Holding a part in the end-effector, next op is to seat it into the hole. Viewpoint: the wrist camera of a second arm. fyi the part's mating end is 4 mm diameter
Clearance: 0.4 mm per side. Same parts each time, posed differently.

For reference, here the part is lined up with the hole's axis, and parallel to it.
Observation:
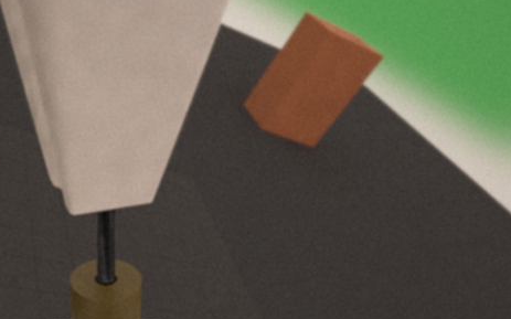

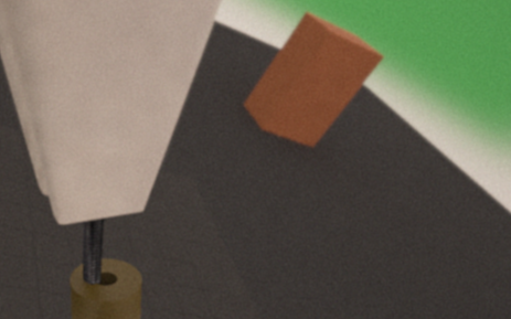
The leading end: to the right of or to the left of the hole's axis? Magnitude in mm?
left, 3.0 mm

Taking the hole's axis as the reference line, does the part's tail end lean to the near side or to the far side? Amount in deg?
near side, 7°

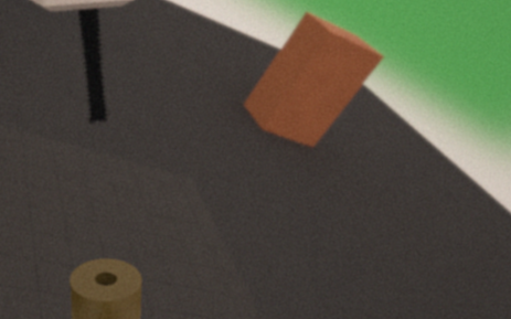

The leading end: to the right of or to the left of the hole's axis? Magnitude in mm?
left, 1.3 mm

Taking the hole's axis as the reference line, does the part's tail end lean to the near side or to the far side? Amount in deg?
far side, 14°

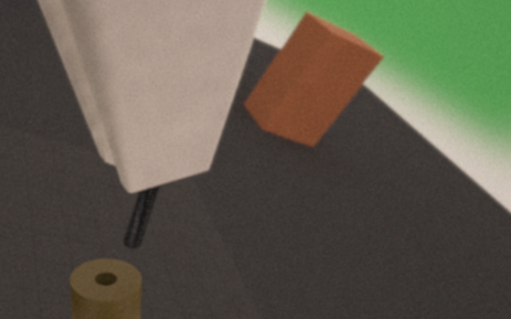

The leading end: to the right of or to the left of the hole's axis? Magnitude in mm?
right, 5.3 mm

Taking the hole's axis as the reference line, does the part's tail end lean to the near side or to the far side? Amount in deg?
near side, 7°

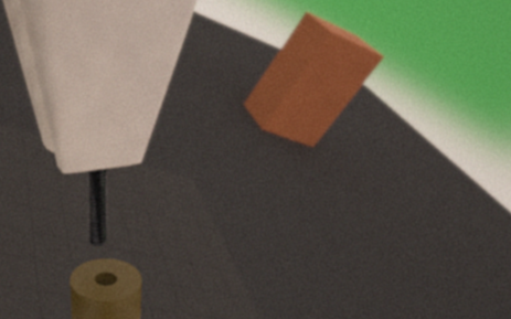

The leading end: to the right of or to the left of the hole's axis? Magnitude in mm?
left, 1.7 mm

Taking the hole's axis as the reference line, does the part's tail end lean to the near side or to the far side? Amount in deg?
0°
